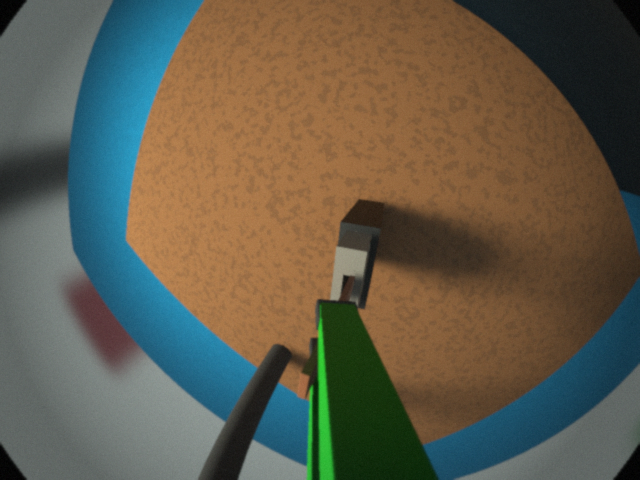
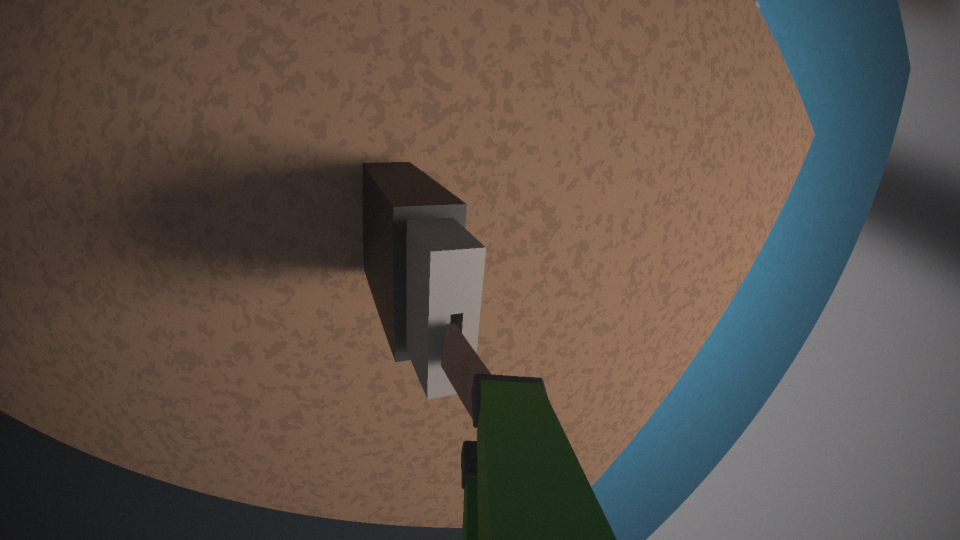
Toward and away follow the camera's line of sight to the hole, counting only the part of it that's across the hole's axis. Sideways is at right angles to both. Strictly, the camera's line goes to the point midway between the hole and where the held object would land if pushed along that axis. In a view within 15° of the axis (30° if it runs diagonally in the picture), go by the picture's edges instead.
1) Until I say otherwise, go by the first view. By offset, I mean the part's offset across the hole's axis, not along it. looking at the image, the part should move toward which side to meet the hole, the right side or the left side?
the left side

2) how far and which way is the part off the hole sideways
3.2 mm right

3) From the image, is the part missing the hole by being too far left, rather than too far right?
No

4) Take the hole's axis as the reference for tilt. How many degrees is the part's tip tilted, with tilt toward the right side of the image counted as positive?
2°

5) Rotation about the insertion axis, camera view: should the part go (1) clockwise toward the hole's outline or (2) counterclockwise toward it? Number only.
2

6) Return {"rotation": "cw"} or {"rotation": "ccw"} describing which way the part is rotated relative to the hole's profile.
{"rotation": "cw"}

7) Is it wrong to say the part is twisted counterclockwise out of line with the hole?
Yes

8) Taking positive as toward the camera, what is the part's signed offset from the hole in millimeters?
+2.7 mm
